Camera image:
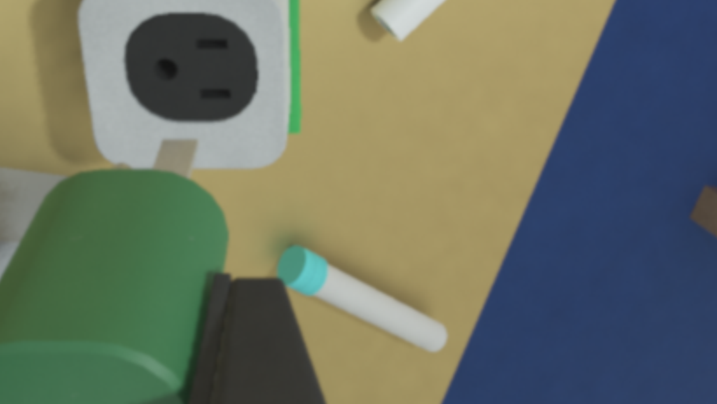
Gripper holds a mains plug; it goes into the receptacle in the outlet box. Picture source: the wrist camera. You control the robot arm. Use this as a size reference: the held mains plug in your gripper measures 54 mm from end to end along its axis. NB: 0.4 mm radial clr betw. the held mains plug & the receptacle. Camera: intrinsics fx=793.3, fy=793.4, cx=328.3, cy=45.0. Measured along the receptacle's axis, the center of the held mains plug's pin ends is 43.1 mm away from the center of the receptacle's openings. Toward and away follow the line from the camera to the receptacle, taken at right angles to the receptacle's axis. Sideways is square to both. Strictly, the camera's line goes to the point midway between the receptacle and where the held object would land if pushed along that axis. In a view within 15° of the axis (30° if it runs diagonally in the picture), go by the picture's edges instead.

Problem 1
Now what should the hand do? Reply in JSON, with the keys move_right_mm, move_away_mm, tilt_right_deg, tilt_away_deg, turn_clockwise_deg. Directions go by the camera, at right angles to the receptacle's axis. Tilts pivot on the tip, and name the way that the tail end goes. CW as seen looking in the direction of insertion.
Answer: {"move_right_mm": -0.2, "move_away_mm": 0.3, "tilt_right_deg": 0, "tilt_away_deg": 0, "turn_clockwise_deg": 0}
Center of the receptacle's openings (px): (191, 69)
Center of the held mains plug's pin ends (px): (155, 172)
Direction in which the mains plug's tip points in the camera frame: [-0.01, -0.41, 0.91]
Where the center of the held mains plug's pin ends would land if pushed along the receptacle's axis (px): (192, 68)
